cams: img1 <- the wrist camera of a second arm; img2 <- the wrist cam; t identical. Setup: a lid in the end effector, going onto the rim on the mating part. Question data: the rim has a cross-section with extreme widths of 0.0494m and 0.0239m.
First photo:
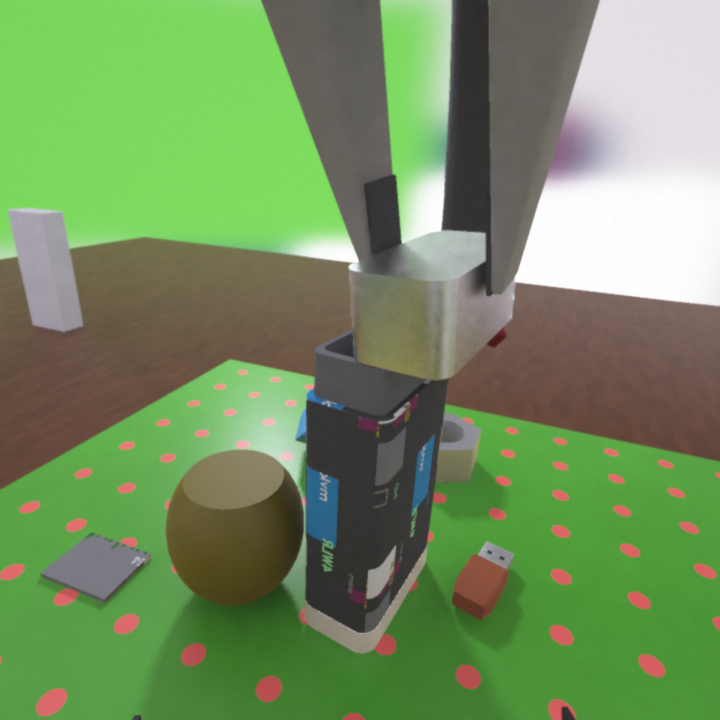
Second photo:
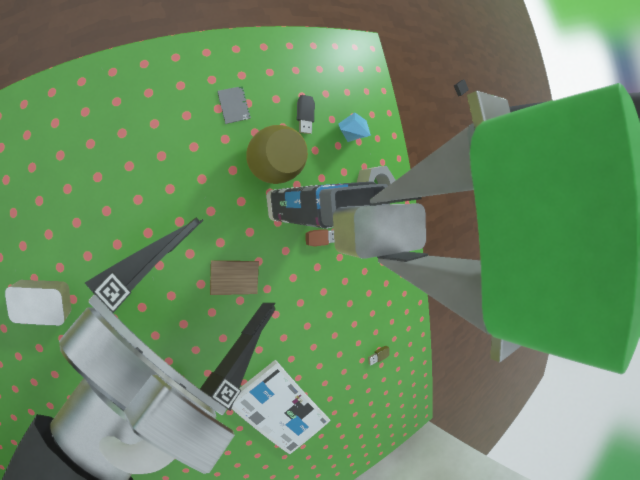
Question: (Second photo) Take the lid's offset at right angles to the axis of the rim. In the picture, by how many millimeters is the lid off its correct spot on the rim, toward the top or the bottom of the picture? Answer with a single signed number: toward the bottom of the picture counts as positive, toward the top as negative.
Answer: +15.1 mm
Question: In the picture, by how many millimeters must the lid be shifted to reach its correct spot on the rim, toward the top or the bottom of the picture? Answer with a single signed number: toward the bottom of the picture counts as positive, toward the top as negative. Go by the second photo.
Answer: -15.1 mm
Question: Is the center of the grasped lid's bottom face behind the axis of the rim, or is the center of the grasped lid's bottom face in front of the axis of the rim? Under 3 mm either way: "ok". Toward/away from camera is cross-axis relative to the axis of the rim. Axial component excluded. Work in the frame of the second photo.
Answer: Behind
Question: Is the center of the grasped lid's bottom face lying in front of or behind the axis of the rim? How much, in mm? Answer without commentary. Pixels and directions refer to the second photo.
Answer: Behind, 4.8 mm
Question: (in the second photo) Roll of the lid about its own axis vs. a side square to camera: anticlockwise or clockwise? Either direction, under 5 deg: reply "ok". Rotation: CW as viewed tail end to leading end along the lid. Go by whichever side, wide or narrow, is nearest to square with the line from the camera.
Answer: Anticlockwise
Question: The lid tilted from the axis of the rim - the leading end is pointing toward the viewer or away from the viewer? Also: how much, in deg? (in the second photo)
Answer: Away, 6 deg
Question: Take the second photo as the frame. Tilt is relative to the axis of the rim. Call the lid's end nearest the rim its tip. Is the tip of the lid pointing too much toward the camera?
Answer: No
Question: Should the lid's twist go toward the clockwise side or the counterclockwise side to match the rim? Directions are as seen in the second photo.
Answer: counterclockwise
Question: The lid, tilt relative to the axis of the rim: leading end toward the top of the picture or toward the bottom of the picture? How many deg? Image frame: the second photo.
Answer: Down, 2 deg
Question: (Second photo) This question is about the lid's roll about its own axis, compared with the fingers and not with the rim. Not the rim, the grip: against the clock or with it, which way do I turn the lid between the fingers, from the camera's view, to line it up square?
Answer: against
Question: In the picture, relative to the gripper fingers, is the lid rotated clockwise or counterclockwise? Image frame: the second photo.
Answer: It's rotated clockwise.
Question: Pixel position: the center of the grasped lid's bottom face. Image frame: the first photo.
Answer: x=438, y=335
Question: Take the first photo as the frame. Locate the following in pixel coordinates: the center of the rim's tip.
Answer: x=387, y=336
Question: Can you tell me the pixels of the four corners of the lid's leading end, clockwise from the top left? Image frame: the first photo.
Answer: x=345, y=360, x=434, y=301, x=517, y=314, x=445, y=385
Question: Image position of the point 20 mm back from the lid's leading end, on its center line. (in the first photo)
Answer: x=440, y=268
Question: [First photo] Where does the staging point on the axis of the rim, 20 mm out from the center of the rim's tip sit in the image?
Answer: x=392, y=271
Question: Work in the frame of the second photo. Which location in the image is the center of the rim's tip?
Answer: x=363, y=204
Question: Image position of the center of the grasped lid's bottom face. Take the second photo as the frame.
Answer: x=369, y=227
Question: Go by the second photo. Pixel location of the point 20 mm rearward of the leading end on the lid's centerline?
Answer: x=388, y=229
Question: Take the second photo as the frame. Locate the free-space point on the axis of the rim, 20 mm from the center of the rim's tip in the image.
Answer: x=383, y=204
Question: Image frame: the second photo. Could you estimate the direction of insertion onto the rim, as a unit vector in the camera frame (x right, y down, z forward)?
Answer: [-0.51, -0.12, 0.85]
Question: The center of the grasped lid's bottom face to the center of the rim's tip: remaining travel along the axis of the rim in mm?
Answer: 3.2 mm
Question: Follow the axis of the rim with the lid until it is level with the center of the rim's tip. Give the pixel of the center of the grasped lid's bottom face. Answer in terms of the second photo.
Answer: x=366, y=227
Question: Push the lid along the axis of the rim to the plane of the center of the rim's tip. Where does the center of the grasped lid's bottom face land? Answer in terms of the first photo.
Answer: x=437, y=345
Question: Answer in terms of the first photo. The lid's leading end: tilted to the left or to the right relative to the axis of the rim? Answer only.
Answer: Right
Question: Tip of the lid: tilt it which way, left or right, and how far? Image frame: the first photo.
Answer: 5° to the left
